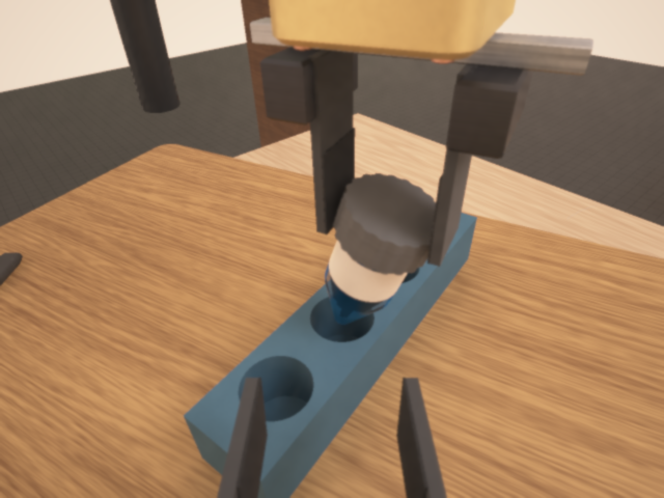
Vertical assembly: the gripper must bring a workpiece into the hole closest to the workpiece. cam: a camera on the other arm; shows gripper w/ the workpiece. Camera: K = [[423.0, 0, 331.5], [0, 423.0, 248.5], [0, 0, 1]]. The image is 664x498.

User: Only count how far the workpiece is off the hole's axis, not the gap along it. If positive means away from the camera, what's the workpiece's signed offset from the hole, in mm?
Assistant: -6 mm

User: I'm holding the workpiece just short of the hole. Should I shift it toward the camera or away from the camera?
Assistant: I should shift it away from the camera.

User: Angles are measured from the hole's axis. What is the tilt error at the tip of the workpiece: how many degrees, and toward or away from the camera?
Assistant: 9.0° away from the camera

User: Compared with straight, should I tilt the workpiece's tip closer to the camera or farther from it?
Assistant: Closer to the camera.

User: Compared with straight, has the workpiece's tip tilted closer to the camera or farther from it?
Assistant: Farther from the camera.

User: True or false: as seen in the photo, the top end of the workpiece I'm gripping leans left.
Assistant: False

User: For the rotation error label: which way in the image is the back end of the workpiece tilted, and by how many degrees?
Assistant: Right, 16.1°
